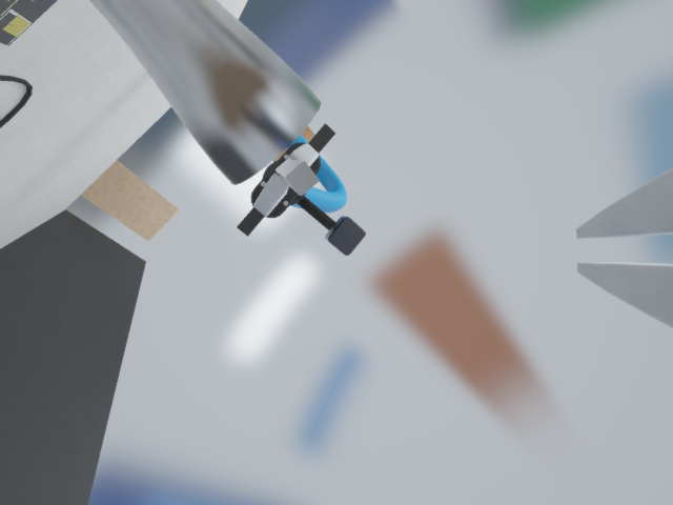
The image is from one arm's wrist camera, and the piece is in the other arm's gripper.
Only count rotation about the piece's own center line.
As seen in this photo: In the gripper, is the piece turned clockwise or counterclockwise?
Clockwise

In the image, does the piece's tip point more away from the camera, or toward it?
Toward
